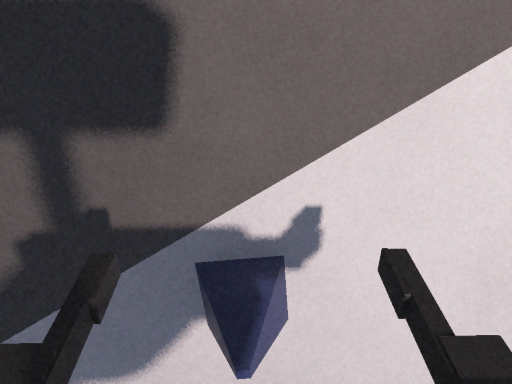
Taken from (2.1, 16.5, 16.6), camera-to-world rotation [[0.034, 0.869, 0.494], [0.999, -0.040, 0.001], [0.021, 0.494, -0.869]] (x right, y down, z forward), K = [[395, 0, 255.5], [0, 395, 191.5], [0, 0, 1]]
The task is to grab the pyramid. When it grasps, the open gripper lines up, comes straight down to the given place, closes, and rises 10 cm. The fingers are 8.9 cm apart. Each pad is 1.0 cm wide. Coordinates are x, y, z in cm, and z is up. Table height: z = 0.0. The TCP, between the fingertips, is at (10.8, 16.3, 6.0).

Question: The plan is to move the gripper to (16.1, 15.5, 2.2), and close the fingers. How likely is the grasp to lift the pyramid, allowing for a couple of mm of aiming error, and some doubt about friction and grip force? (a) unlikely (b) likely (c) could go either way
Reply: a
